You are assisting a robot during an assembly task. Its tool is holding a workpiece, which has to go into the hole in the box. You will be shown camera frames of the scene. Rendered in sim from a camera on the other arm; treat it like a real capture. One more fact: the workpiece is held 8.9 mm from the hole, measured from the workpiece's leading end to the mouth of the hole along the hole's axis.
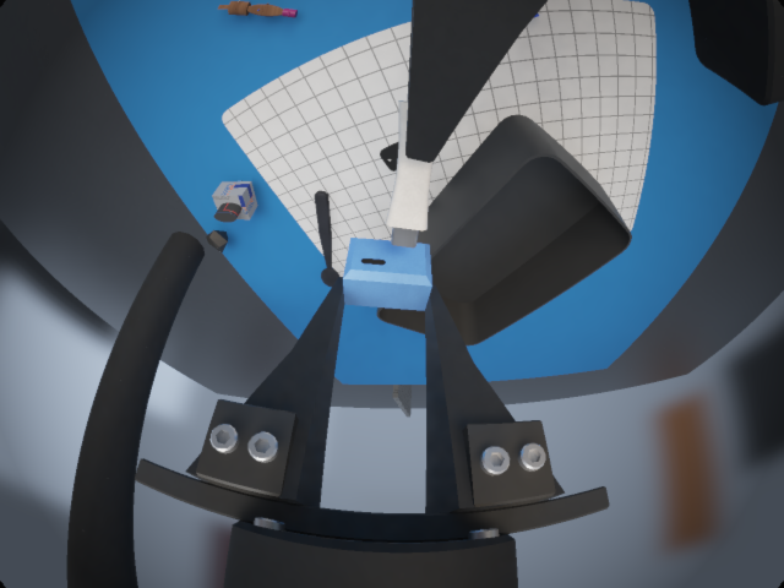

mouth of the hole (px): (373, 261)
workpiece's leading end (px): (403, 244)
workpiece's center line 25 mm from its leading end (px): (415, 162)
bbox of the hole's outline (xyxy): [361, 258, 385, 265]
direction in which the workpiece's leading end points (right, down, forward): [-0.10, 0.75, 0.65]
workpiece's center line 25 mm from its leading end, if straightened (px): (414, 170)
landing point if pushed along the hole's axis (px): (400, 265)
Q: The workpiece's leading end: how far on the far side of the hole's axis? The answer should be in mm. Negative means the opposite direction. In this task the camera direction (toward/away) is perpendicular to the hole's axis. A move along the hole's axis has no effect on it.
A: -0.3
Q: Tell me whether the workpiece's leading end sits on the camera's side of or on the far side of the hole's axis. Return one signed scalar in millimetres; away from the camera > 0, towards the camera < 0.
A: -0.3
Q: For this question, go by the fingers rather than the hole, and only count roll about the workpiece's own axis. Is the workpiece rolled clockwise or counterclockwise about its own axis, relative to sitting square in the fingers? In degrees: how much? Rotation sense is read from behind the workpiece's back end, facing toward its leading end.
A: clockwise, 4°
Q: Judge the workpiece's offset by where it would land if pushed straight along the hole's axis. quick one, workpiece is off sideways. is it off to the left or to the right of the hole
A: to the right
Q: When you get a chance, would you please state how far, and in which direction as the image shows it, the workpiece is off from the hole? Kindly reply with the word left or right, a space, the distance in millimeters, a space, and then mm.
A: right 8.6 mm
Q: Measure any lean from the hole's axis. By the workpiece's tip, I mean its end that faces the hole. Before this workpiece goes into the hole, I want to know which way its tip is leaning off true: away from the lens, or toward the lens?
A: Toward the lens
